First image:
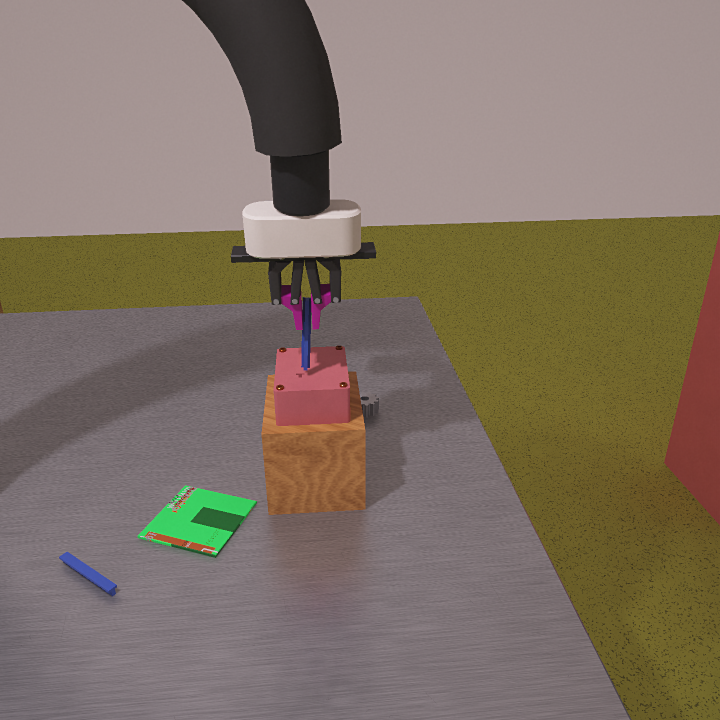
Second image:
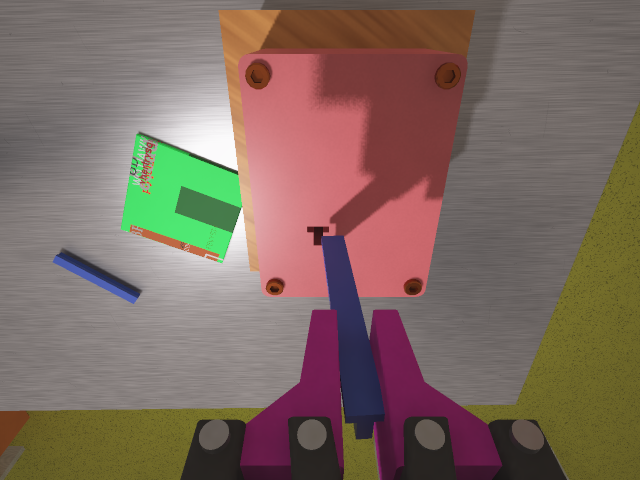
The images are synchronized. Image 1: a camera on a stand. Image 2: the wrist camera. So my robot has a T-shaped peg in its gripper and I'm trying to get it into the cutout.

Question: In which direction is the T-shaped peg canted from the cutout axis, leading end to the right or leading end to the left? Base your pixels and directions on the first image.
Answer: left

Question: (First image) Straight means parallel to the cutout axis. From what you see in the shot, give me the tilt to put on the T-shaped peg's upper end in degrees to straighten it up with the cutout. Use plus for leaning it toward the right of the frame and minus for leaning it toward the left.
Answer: -4°

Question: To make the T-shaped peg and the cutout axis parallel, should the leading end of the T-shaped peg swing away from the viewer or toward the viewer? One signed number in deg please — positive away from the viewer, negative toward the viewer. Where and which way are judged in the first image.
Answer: 0

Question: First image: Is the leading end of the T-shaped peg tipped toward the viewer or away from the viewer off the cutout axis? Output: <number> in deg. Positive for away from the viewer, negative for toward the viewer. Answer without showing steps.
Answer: 0
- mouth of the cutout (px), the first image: [300, 375]
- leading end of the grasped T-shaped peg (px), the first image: [305, 368]
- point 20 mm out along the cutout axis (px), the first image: [299, 355]
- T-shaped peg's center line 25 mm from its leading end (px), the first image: [306, 342]
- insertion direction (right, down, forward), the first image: [0.01, 0.90, 0.44]
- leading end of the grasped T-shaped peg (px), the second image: [332, 245]
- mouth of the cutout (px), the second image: [318, 236]
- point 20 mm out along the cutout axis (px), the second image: [317, 268]
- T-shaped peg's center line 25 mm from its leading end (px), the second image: [340, 291]
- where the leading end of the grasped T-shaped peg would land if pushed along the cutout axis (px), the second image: [331, 235]
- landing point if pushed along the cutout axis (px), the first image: [305, 375]
